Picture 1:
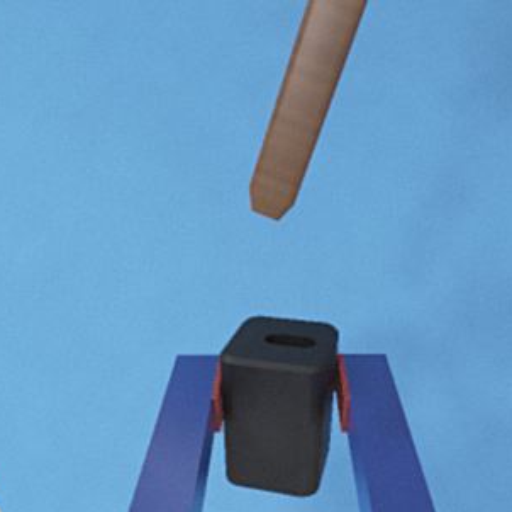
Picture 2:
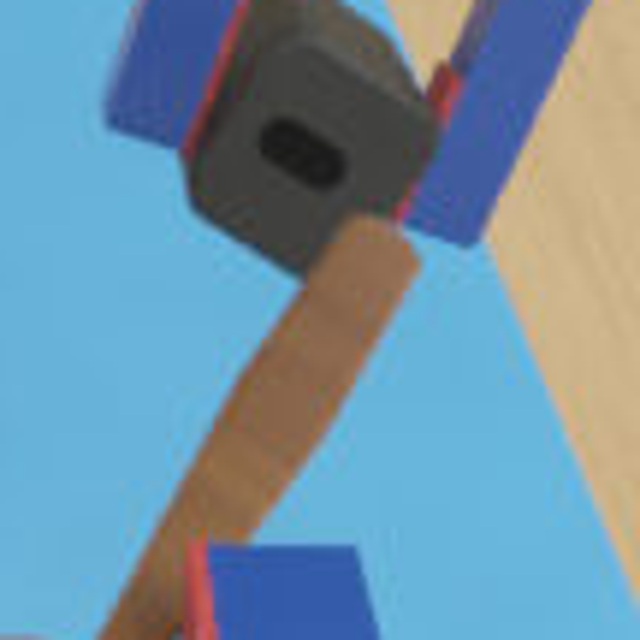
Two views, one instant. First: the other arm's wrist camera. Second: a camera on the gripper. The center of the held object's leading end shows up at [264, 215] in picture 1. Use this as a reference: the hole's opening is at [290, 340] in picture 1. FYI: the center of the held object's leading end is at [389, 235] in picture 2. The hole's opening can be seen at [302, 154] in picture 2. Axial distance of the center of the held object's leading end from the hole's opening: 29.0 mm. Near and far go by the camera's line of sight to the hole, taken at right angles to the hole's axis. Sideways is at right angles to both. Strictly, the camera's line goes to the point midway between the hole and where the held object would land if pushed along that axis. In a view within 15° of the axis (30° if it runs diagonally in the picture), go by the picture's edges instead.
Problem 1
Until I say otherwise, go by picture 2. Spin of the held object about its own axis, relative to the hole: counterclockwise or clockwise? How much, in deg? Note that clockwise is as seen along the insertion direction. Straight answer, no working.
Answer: 4° counterclockwise

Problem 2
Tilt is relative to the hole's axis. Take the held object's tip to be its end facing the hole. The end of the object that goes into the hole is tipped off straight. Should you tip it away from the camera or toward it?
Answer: toward

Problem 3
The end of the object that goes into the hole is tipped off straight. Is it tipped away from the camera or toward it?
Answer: away

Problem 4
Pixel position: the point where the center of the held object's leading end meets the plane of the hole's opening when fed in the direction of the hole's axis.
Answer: [353, 152]

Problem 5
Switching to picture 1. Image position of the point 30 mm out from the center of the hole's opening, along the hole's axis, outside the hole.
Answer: [293, 208]

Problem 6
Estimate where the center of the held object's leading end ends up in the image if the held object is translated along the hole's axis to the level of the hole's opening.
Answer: [264, 344]

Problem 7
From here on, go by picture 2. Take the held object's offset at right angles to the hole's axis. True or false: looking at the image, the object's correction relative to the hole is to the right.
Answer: False

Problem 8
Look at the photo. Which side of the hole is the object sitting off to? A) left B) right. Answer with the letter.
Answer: B

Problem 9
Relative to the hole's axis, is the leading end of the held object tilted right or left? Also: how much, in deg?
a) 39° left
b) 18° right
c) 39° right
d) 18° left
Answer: b

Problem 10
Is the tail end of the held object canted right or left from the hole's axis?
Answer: Left

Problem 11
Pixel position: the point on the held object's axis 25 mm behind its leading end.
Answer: [340, 312]

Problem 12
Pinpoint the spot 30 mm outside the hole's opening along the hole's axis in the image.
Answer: [333, 241]
